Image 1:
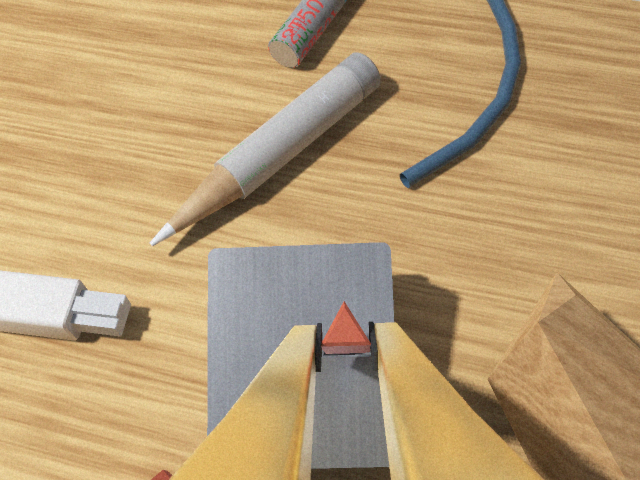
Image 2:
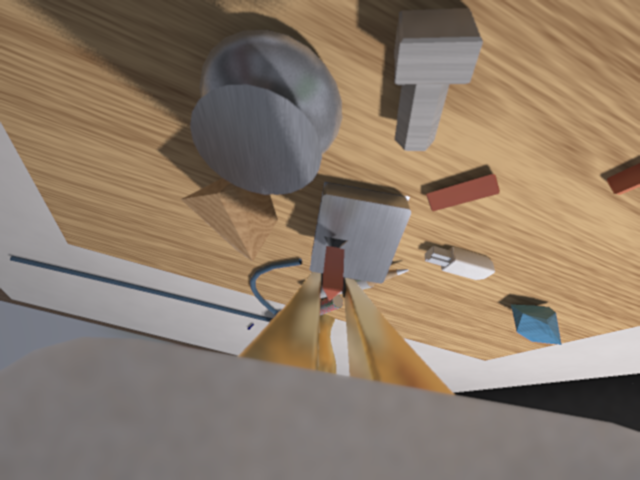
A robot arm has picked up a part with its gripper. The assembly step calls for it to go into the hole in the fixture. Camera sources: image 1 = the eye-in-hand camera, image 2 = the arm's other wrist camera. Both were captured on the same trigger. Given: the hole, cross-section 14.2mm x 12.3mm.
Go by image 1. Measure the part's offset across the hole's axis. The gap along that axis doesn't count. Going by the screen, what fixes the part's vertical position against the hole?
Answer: Bring it higher

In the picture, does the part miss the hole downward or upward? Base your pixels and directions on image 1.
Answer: It misses downward in the picture.

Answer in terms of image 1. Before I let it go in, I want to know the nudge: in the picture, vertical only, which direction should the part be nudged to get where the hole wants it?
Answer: Up
